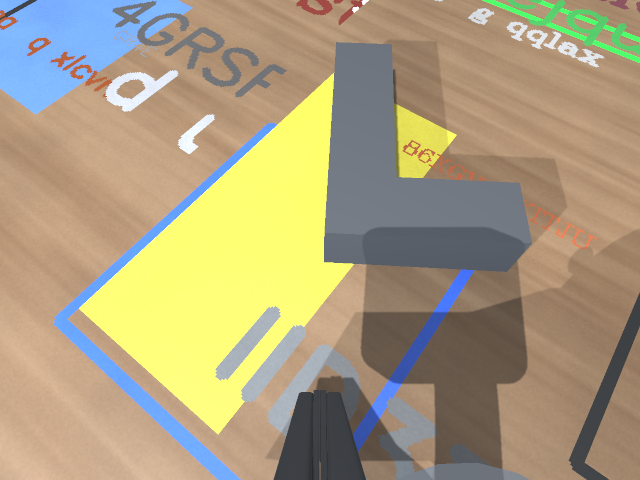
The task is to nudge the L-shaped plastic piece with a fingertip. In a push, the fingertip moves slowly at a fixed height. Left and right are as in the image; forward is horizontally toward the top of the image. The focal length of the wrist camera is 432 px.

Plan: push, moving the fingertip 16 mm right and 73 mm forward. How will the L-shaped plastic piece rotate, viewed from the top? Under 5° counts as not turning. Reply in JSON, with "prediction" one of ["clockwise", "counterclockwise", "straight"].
{"prediction": "clockwise"}
